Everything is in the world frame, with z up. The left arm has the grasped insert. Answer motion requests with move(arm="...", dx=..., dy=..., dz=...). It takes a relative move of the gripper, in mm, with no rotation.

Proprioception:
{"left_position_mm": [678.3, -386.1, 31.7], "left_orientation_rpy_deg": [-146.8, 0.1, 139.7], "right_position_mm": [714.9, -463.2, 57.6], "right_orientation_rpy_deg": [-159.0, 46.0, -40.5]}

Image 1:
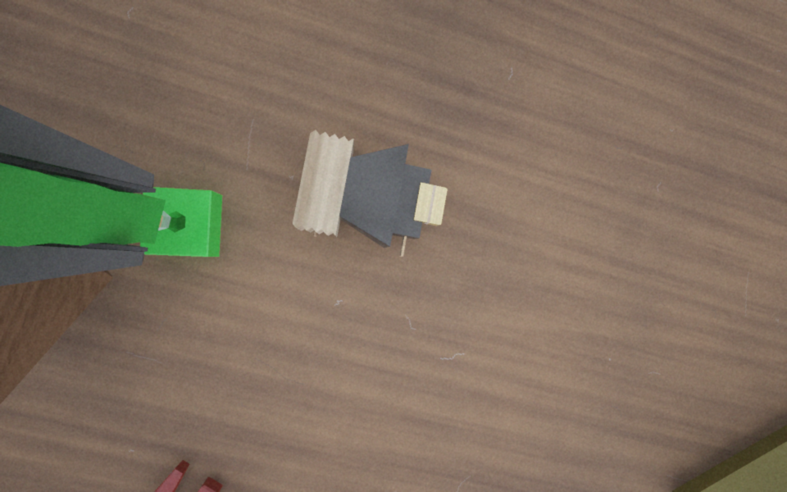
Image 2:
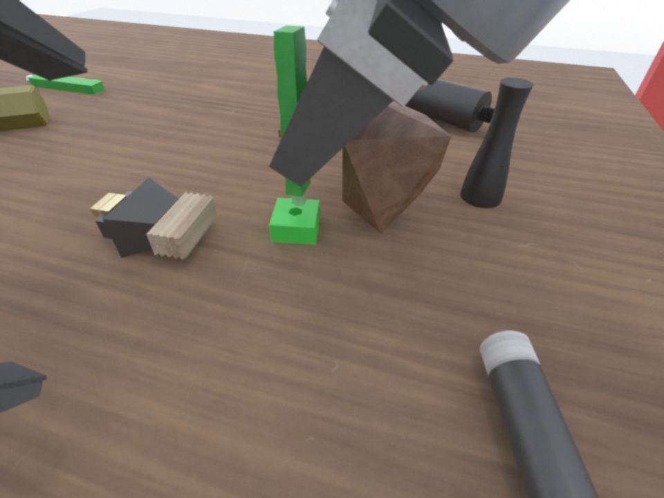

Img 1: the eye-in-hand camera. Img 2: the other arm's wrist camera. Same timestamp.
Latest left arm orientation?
[-146.8, 0.1, 139.7]

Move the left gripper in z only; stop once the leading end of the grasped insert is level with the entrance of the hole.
move(arm="left", dx=0.0, dy=0.0, dz=-4.8)
